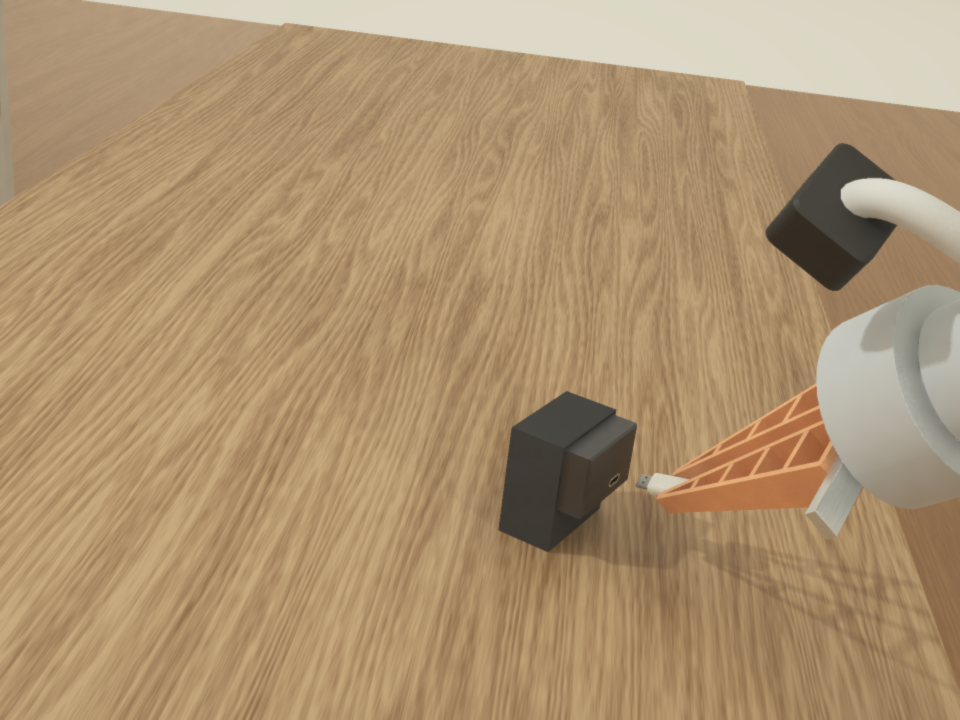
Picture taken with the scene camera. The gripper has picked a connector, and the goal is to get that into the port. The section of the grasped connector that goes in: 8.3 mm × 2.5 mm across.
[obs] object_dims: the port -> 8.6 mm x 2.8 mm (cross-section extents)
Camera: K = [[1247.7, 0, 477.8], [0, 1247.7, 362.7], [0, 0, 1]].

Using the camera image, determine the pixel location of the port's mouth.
(614, 480)
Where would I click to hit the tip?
(638, 480)
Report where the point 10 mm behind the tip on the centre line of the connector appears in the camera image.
(657, 484)
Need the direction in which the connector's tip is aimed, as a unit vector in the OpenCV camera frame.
[-0.84, -0.13, 0.52]
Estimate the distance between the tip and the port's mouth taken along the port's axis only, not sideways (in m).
0.009
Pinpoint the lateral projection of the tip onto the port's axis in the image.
(631, 487)
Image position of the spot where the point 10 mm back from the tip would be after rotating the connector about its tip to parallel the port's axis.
(657, 488)
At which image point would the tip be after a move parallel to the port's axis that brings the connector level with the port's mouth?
(621, 473)
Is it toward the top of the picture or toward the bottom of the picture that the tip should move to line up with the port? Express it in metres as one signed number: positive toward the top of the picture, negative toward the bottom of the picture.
-0.004
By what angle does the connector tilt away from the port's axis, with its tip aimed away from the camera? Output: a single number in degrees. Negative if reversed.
+5
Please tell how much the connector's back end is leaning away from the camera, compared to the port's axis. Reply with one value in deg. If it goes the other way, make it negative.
-5
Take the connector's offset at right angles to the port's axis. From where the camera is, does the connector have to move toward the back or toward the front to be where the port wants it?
front
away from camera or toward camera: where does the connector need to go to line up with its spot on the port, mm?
toward camera, 7 mm
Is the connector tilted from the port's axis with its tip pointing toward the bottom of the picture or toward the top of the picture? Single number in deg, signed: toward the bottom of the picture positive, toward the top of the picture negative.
+10
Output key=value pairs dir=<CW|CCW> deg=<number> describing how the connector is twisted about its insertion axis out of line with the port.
dir=CCW deg=19
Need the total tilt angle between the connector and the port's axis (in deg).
11
